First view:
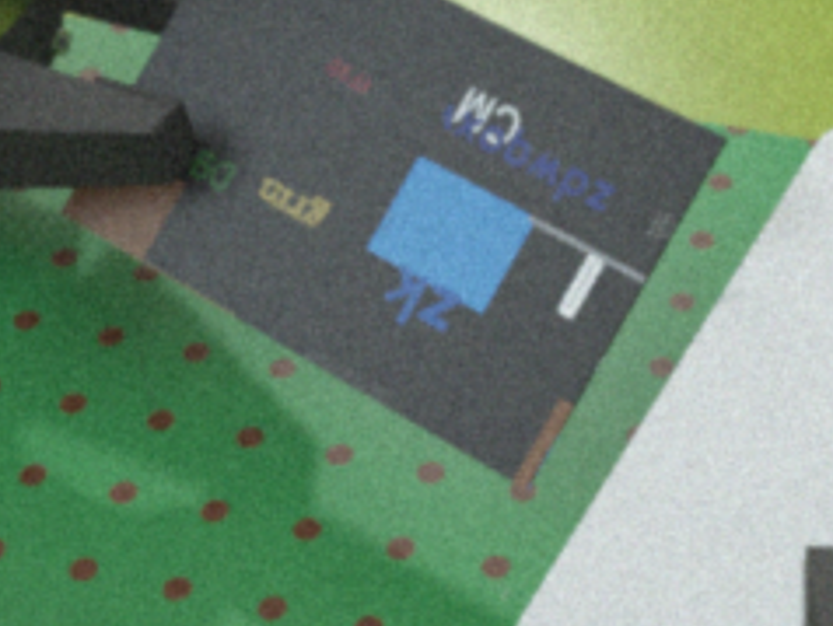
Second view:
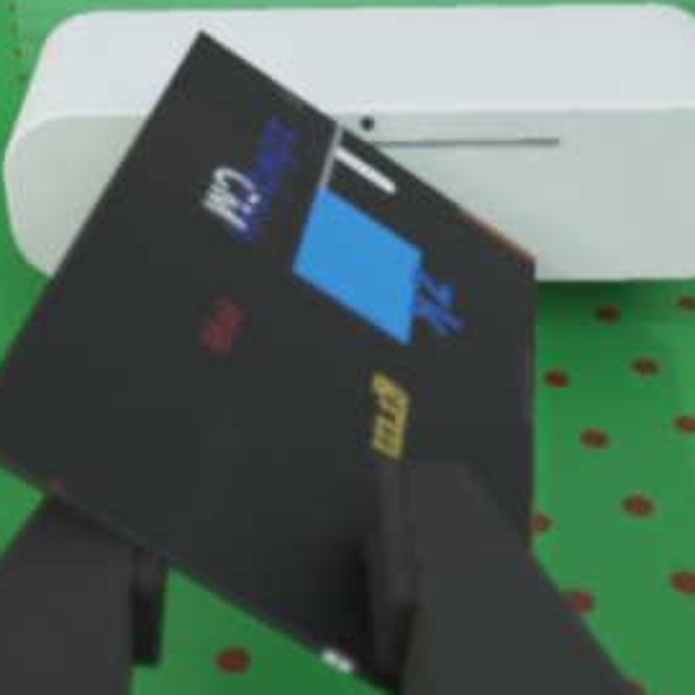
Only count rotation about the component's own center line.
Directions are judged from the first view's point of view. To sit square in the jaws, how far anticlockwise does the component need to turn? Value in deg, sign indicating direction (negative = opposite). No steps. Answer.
-30

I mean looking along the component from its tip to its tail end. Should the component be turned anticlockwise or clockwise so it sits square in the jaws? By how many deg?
clockwise, 30 deg

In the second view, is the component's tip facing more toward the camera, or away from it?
away

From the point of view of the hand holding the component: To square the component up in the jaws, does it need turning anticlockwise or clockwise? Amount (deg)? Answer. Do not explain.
anticlockwise, 30 deg

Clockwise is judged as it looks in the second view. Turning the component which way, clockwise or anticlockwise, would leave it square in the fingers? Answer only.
anticlockwise
